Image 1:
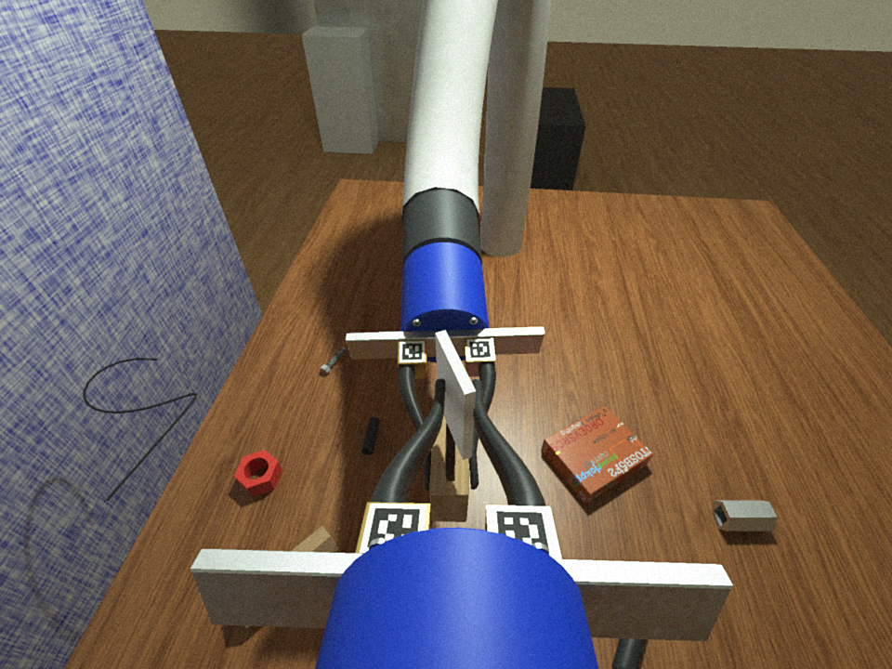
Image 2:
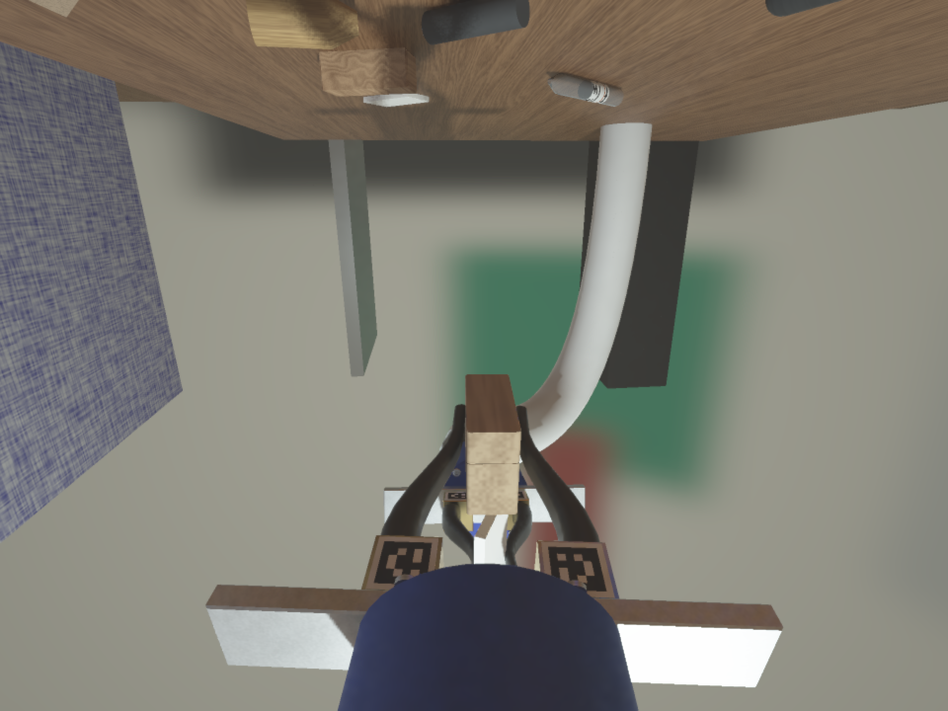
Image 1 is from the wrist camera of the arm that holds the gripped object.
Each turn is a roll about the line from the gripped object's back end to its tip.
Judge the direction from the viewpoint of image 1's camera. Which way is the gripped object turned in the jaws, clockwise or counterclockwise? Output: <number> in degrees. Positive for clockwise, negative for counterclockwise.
-22
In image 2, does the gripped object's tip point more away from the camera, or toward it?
Toward
